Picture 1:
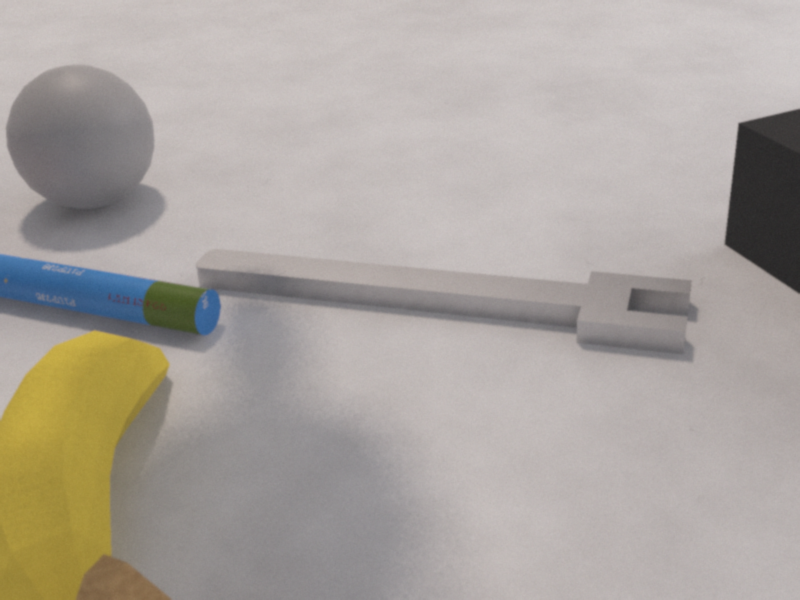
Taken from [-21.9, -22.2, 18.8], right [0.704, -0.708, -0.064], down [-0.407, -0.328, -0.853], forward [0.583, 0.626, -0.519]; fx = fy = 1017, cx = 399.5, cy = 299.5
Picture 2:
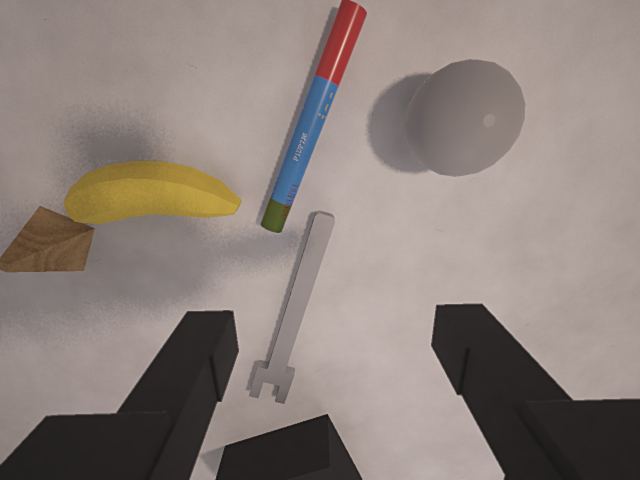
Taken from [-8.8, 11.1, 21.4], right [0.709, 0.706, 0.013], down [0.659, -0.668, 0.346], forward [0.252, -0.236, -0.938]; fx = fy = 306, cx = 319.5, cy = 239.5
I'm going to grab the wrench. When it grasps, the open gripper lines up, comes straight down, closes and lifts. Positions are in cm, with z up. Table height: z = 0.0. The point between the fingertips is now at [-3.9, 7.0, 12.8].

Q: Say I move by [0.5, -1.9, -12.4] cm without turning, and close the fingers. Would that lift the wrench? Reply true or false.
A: true

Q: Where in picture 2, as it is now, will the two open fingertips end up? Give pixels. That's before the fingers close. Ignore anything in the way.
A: [266, 244] and [356, 242]

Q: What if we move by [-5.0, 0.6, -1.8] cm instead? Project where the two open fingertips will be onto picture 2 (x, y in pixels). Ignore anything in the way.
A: [147, 203] and [339, 198]

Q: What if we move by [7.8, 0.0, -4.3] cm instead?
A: [369, 365] and [493, 361]

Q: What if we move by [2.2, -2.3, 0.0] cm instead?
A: [243, 401] and [420, 396]

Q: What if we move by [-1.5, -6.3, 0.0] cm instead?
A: [96, 408] and [273, 403]
